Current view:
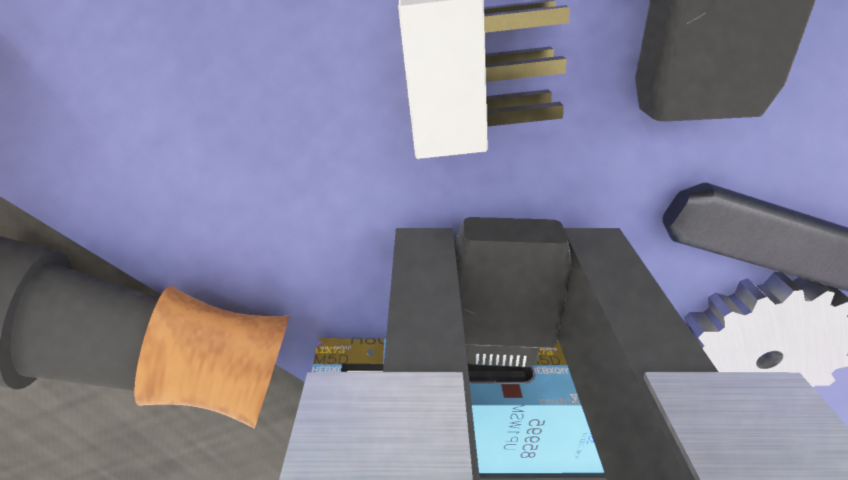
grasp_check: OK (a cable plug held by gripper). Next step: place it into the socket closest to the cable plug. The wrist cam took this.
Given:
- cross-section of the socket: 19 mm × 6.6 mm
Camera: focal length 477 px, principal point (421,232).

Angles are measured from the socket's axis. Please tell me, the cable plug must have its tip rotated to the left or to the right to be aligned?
To the left.
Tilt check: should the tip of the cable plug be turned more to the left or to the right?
left
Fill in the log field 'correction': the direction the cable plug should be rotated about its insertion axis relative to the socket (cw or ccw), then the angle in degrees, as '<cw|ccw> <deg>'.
ccw 5.3
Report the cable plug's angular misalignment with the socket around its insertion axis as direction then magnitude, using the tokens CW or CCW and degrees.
CW 5.3
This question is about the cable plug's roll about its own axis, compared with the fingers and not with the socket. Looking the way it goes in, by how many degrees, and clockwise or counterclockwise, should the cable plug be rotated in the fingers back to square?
It should be rotated 3.4° counterclockwise back to square.
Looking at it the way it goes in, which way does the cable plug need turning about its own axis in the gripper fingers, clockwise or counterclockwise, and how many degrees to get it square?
3.4° counterclockwise
